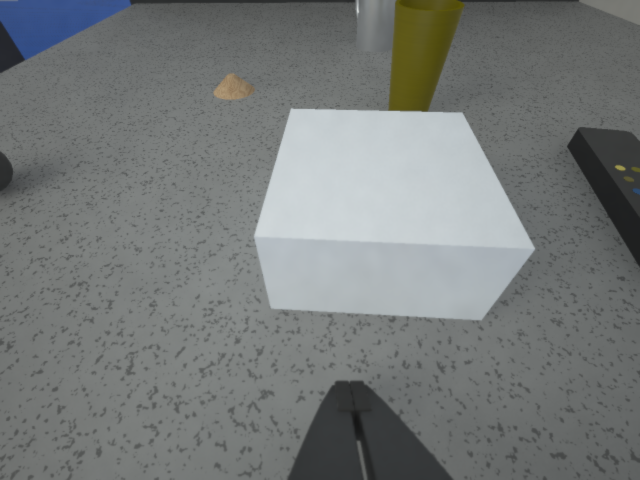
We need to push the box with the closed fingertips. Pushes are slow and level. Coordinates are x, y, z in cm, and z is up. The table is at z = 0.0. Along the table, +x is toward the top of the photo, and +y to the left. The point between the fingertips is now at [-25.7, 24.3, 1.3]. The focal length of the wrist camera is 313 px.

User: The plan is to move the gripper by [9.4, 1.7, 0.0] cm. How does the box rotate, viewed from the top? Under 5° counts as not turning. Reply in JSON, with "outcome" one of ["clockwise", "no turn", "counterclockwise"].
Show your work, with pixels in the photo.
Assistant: The push goes from [349, 393] to [315, 246].
In the photo, it goes mostly up.
The center of mass is at [375, 202]. Projected to the push's height, it's at [371, 222].
The push's line passes left of the center of mass.
Pushing up, left of the center of mass, turns it clockwise.
Answer: {"outcome": "clockwise"}

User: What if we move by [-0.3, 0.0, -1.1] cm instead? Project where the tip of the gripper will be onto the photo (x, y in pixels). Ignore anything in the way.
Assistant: [348, 408]

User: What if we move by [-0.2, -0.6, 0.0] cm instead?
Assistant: [363, 399]

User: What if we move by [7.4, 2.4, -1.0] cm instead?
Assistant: [304, 279]

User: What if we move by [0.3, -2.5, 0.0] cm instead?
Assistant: [402, 387]
